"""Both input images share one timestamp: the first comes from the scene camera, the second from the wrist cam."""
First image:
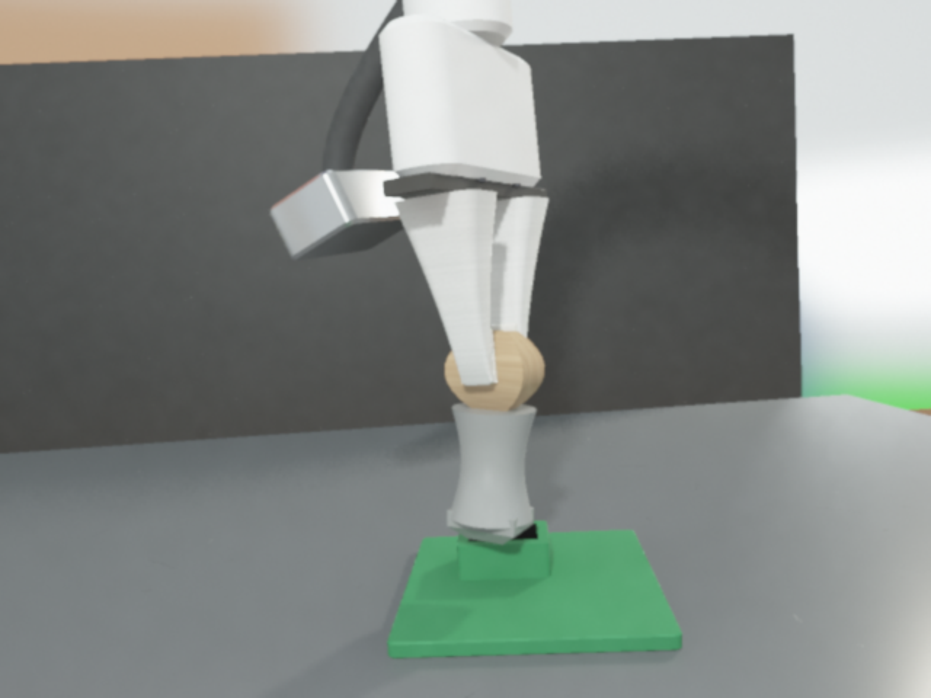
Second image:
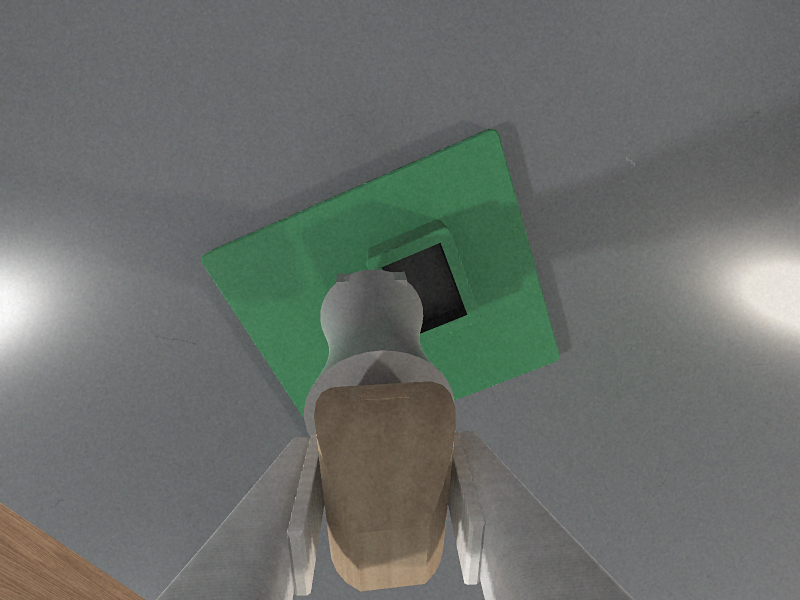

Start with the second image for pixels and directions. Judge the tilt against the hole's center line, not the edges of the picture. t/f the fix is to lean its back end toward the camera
true
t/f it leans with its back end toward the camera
false
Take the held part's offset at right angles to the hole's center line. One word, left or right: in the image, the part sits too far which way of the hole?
left
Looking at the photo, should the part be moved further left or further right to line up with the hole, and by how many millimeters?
Further right, 19.7 mm
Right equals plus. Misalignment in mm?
-19.7 mm
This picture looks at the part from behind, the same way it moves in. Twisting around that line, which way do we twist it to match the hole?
Counterclockwise.
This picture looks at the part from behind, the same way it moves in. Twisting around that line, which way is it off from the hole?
Clockwise.
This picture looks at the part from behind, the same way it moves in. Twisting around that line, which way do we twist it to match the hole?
Counterclockwise.
